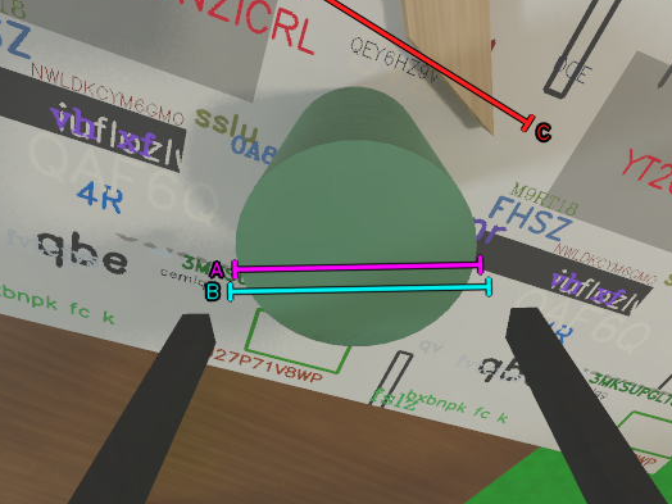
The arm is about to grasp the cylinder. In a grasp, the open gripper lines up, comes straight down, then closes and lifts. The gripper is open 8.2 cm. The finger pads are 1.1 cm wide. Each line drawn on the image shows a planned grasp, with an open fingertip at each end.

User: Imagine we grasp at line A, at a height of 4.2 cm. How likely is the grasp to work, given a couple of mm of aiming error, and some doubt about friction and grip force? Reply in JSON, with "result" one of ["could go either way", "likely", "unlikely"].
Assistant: {"result": "unlikely"}
